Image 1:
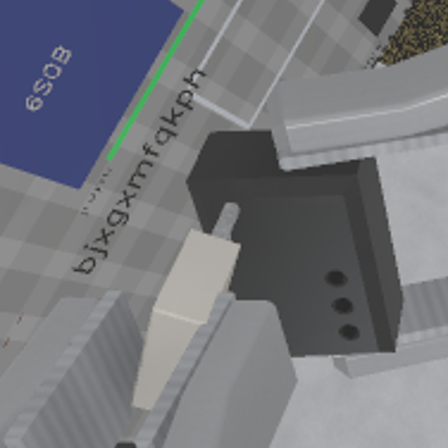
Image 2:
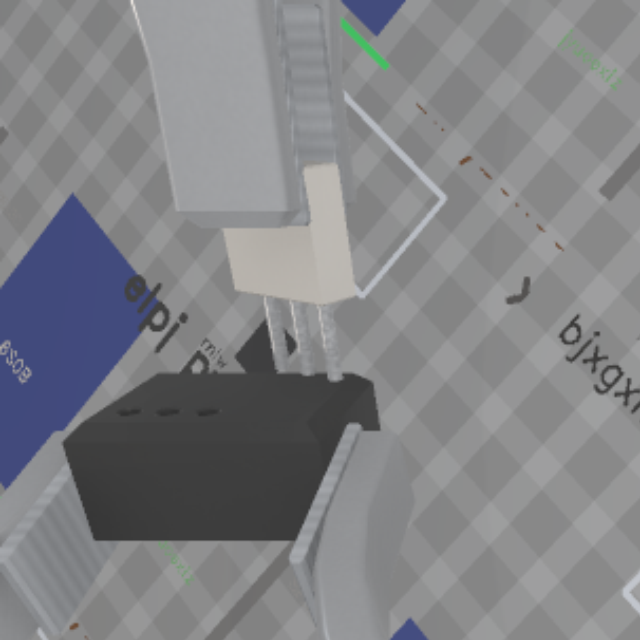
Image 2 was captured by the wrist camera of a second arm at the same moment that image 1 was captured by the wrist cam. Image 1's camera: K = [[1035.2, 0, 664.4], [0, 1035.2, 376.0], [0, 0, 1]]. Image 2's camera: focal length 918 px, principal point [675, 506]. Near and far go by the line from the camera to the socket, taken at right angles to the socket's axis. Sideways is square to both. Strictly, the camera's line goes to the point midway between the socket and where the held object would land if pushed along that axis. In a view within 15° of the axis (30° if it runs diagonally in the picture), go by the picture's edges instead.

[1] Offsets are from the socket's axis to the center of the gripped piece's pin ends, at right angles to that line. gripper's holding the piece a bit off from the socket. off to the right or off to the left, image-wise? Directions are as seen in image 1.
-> to the left
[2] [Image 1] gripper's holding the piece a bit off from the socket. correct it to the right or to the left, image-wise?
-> to the right
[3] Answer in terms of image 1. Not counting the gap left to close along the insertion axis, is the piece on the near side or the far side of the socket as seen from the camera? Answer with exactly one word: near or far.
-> near
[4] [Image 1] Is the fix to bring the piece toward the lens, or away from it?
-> Away from the lens, 6 mm.
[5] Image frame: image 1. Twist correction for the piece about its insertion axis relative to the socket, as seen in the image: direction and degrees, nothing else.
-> counterclockwise 26°
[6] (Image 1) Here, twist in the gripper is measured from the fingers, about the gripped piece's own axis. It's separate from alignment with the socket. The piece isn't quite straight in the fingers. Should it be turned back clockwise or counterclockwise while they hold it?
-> It should be turned back counterclockwise, 26 degrees.
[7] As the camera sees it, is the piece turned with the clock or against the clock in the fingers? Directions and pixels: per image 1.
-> with
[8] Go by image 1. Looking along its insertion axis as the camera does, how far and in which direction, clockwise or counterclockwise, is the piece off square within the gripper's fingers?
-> It's 26° clockwise off square in the fingers.
